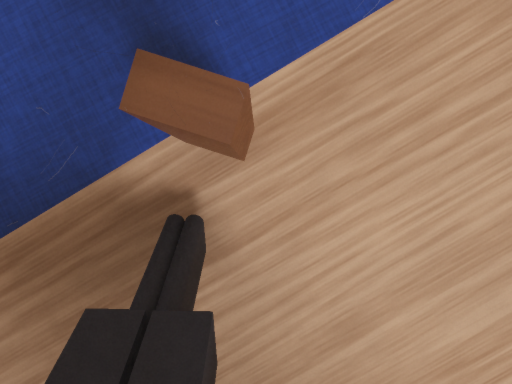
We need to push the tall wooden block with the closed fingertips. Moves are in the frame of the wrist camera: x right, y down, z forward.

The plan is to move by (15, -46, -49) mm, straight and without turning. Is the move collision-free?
No

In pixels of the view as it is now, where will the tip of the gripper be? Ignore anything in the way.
(203, 101)

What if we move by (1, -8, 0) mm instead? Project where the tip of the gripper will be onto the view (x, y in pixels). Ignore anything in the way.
(190, 216)

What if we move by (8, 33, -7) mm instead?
(201, 312)

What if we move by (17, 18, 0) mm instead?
(224, 274)
